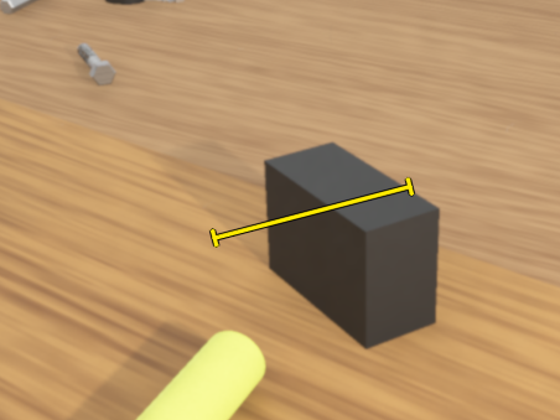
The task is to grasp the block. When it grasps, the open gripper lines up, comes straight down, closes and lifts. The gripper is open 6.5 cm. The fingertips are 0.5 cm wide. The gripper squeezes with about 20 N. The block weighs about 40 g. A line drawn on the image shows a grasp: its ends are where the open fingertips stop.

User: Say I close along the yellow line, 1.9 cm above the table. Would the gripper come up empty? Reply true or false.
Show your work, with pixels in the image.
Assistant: Open fingertips: (214, 237) and (409, 186)
Way in: clear.
The fingers overlap it by 1.7 cm from their tips.
Width at the pads: 2.3 cm
Once gripped, the pads press on it head-on.
Weight: about 40 g
Center of mass: (348, 240), 1.8 cm horizontally from the middle of where it's gripped
The pads can hold that.
Answer: false
